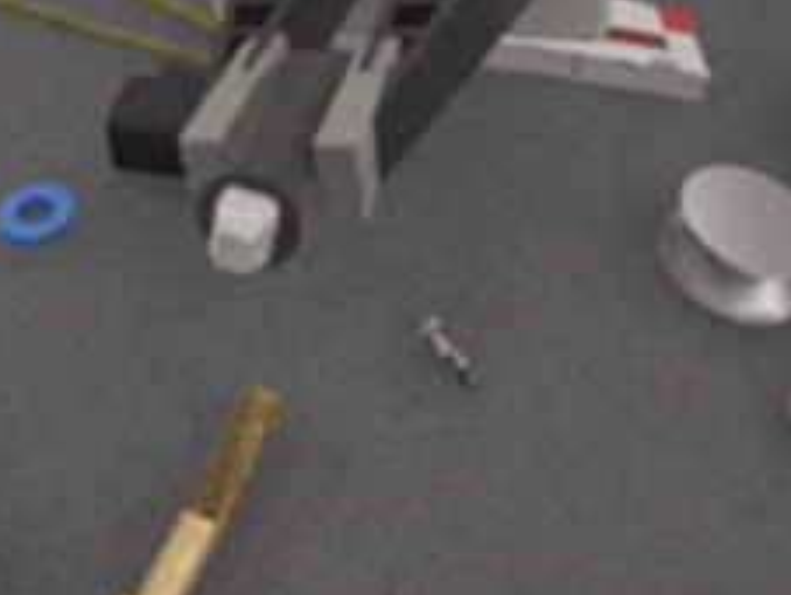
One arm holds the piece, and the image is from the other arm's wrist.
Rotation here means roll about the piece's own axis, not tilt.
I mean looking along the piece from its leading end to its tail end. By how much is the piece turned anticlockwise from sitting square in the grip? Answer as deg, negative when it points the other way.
-18.7
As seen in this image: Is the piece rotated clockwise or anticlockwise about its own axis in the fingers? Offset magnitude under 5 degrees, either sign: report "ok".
clockwise
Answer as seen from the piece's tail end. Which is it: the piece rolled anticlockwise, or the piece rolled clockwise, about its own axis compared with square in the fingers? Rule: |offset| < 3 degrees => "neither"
anticlockwise
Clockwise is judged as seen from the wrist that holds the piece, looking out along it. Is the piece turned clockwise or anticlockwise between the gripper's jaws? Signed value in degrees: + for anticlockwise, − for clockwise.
18.7
